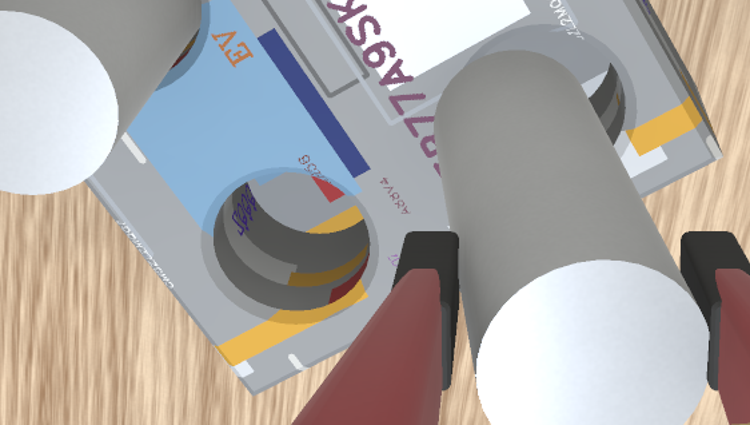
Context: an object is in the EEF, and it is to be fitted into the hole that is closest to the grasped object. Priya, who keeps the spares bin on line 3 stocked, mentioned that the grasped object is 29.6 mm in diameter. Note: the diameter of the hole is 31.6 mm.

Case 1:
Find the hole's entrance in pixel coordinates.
[543, 112]

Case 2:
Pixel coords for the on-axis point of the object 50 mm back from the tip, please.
[553, 245]

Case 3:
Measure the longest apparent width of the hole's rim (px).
165 px

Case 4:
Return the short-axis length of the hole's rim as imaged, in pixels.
152 px

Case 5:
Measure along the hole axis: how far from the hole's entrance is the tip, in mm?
7 mm

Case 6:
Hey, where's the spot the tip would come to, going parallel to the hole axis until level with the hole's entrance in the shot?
[512, 112]

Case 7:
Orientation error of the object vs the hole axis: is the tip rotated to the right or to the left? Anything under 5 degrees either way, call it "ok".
left

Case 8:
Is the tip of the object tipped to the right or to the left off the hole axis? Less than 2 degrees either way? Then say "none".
left

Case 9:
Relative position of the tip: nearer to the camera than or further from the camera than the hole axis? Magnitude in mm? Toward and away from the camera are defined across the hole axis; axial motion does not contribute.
0 mm

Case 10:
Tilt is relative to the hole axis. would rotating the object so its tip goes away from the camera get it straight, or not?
no

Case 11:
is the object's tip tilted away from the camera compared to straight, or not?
yes
